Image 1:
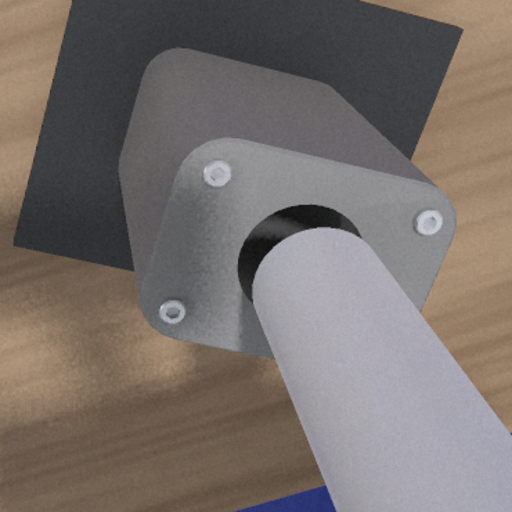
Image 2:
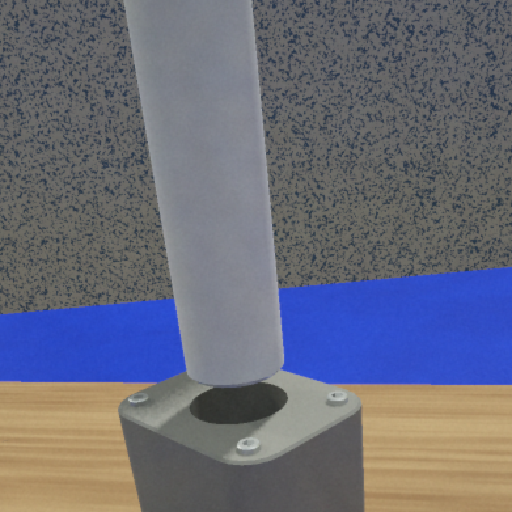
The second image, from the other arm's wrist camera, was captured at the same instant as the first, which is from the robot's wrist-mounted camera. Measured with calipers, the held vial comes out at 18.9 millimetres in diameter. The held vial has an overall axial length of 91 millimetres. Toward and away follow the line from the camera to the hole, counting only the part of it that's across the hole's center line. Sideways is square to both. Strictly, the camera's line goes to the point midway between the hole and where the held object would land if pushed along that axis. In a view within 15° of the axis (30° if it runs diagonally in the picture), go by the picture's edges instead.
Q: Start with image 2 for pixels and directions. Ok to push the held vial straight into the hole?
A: Yes. It's lined up and straight, so slide it straight in.
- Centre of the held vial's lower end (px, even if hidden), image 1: x=315, y=284
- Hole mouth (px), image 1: x=301, y=263
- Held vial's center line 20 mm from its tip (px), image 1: x=358, y=360
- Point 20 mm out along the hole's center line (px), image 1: x=339, y=332
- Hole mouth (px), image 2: x=238, y=401
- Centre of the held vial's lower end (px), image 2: x=236, y=369
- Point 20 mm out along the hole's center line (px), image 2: x=225, y=302
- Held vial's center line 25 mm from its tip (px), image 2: x=218, y=235
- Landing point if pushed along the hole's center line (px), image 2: x=240, y=401
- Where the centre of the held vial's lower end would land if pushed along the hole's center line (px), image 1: x=303, y=262
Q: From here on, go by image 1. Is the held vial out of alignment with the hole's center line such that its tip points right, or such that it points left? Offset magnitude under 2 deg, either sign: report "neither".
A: neither
